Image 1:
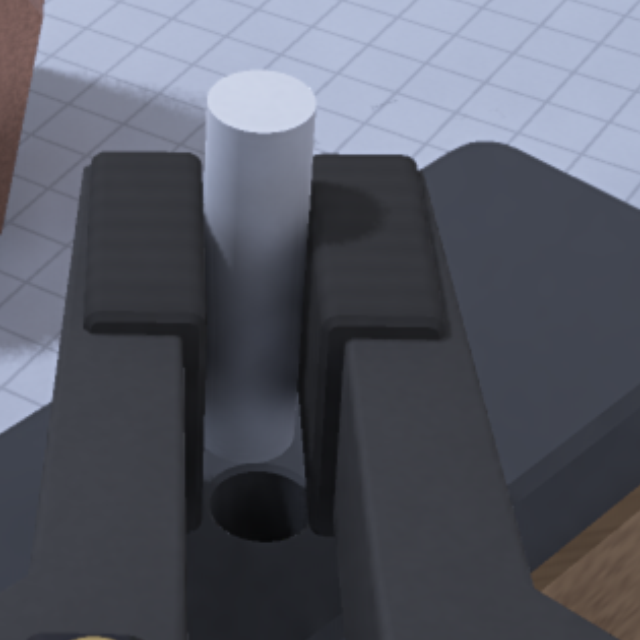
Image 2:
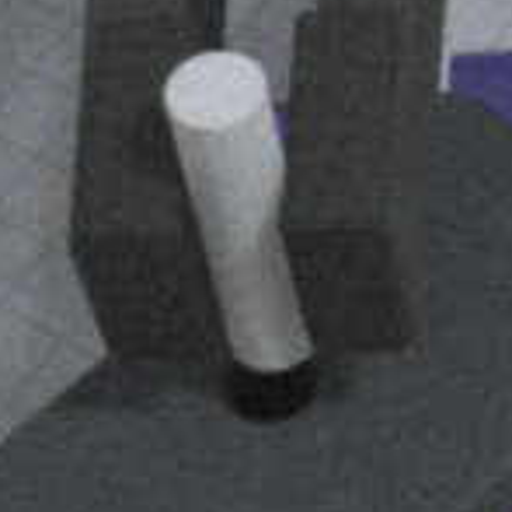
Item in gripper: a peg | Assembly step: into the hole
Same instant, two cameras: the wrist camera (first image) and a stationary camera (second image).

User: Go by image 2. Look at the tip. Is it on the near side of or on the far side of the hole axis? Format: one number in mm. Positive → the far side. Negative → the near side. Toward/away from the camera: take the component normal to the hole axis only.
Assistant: -0.6
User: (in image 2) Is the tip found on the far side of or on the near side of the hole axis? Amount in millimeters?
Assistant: Near side, 0.6 mm
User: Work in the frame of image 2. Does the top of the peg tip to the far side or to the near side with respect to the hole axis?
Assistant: Far side
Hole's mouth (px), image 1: [261, 501]
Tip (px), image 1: [245, 429]
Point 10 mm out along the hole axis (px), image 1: [266, 402]
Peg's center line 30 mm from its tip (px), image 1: [261, 105]
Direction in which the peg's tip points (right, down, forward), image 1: [0.04, 0.82, 0.57]
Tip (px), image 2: [275, 333]
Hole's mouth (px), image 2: [270, 379]
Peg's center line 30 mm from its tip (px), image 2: [216, 93]
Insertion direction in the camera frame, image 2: [0.04, 0.62, 0.78]
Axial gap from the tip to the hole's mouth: 7.2 mm
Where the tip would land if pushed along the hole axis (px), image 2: [287, 380]
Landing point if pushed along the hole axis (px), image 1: [242, 499]
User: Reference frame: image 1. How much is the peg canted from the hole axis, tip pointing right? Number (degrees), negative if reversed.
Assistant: 0
